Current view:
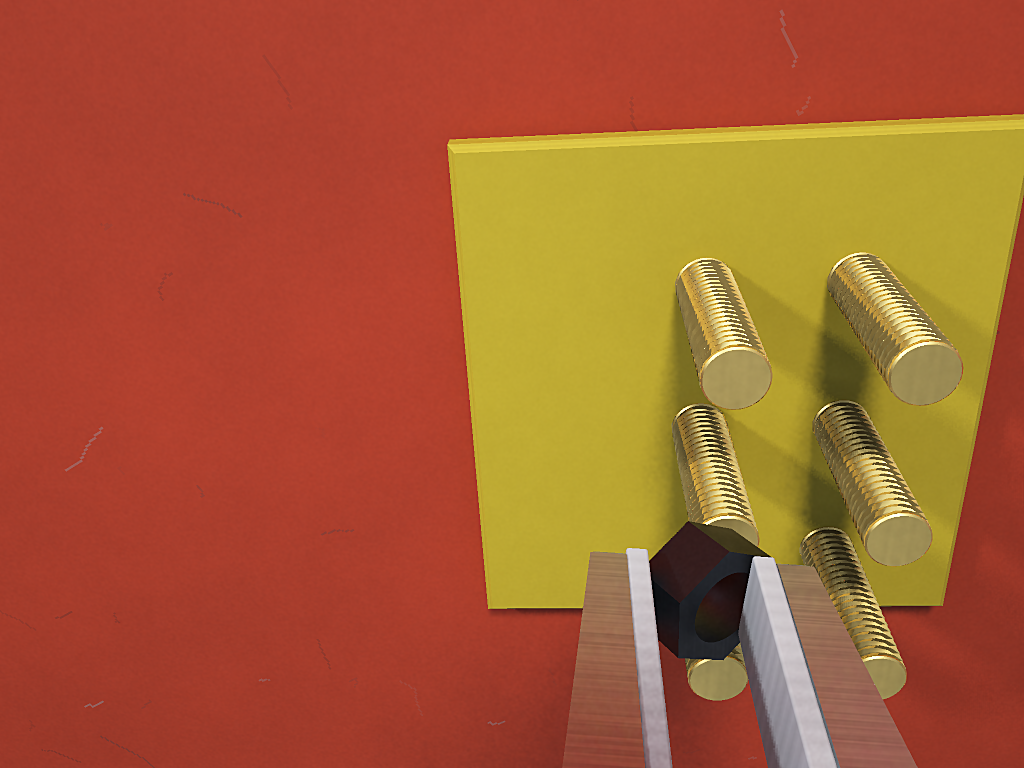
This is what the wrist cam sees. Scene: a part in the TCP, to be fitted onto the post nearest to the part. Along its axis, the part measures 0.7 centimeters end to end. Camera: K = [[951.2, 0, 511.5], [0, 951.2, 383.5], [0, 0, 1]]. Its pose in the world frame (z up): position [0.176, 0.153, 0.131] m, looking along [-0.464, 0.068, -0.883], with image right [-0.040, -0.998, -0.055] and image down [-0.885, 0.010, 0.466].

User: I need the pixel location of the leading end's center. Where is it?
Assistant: (684, 574)
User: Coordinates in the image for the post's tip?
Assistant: (726, 543)
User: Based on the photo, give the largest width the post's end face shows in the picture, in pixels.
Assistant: 66 px
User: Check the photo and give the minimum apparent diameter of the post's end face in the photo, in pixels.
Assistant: 52 px
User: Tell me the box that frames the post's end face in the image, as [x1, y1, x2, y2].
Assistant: [694, 517, 759, 568]
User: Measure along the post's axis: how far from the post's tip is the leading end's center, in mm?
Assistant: 6.9 mm
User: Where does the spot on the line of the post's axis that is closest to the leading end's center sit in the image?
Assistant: (735, 581)
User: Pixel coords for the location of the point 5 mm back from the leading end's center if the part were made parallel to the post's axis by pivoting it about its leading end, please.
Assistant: (689, 604)
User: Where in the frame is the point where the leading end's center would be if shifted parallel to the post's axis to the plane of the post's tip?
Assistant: (678, 536)
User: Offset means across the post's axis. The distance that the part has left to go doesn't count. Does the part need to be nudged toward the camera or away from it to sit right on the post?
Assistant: Away from it
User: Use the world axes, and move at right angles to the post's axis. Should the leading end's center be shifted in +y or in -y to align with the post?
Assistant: -y
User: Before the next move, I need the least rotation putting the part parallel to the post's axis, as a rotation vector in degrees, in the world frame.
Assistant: [-34, -1, 0]
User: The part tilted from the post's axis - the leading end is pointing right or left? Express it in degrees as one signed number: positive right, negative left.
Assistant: -33
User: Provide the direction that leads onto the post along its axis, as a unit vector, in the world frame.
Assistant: [0.00, 0.00, -1.00]
